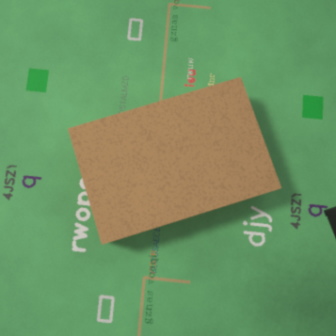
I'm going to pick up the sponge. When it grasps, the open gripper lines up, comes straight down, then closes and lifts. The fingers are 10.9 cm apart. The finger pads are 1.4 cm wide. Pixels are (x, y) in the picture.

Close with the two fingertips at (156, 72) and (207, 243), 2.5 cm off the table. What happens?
It's held firmly, and lifts cleanly.
